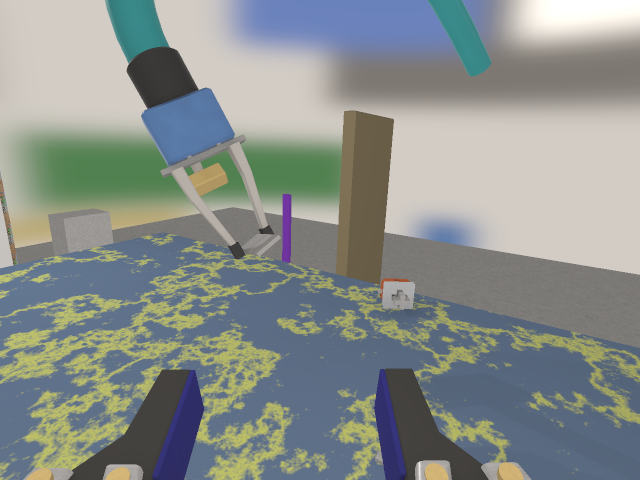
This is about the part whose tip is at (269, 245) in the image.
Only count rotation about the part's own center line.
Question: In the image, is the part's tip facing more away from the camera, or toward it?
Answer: Toward
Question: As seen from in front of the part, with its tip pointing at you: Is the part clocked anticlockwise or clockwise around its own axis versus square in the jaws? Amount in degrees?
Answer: 11° anticlockwise
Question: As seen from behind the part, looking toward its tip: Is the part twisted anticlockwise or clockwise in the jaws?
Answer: Clockwise
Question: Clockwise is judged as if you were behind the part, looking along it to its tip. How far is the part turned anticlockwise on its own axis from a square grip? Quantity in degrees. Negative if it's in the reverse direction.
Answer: -11
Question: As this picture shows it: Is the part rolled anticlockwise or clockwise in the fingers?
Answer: Anticlockwise
